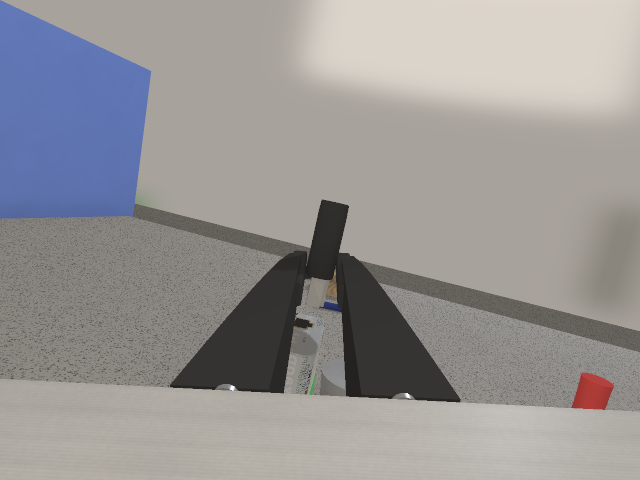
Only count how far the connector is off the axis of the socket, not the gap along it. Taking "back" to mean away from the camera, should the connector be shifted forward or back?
forward
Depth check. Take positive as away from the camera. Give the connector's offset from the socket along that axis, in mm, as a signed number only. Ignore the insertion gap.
+3.5
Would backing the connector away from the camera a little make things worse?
Yes
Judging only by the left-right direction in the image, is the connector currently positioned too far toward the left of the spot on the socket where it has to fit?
No
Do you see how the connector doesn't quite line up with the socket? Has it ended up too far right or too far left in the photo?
It's ended up too far right.
